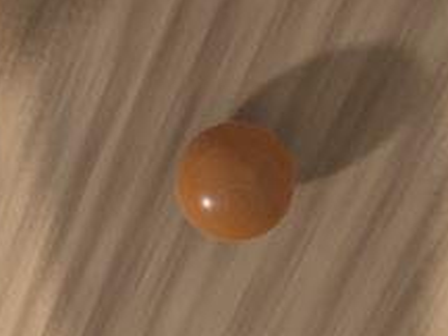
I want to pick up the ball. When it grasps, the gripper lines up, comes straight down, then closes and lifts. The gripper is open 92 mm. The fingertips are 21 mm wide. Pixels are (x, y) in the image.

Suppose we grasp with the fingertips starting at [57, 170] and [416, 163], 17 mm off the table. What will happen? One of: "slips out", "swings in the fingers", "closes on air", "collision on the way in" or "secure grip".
secure grip
